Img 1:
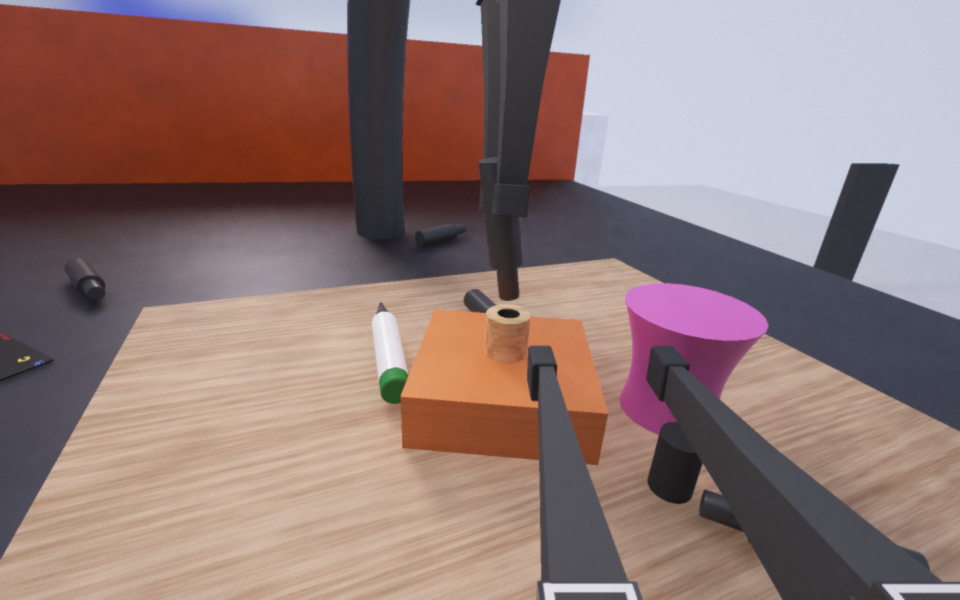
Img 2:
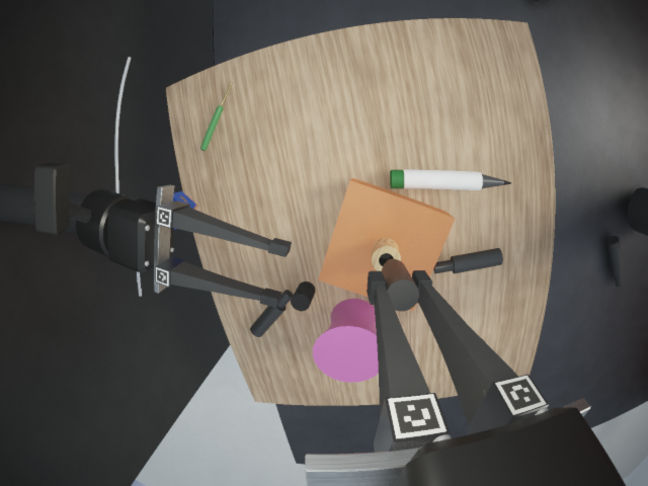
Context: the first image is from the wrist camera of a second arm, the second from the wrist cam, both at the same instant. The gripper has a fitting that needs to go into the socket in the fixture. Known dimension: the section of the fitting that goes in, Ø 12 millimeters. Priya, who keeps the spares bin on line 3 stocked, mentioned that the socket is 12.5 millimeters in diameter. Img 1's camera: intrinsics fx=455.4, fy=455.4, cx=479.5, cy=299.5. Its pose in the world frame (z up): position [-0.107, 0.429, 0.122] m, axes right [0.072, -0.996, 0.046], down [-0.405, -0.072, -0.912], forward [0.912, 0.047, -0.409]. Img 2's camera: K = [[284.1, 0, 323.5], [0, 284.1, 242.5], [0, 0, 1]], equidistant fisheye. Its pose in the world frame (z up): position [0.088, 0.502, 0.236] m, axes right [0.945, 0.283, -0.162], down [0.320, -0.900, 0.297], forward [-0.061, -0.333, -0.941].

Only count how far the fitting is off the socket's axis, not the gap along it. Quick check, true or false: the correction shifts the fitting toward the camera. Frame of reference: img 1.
True
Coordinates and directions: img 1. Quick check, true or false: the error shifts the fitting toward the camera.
False
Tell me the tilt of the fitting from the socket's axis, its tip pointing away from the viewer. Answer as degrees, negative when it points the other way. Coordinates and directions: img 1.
2
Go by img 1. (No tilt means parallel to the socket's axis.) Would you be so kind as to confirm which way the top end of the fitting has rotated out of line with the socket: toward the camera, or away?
Toward
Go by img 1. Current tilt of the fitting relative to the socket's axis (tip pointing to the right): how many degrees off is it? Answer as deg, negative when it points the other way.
9
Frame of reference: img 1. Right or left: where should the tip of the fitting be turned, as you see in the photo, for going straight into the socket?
left
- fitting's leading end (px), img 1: (509, 296)
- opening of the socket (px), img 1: (508, 313)
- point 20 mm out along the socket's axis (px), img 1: (511, 280)
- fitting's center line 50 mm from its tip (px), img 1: (501, 210)
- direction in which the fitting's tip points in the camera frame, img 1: [0.11, 0.90, 0.43]
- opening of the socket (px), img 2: (386, 260)
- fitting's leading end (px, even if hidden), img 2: (391, 265)
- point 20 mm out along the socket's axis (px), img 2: (387, 269)
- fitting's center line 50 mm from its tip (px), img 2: (398, 282)
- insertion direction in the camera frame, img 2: [0.16, -0.30, 0.94]
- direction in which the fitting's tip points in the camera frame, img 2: [0.15, -0.15, 0.98]
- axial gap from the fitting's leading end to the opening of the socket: 8.6 mm
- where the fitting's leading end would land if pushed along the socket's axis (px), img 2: (391, 261)
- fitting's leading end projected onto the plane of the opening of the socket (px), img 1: (508, 310)
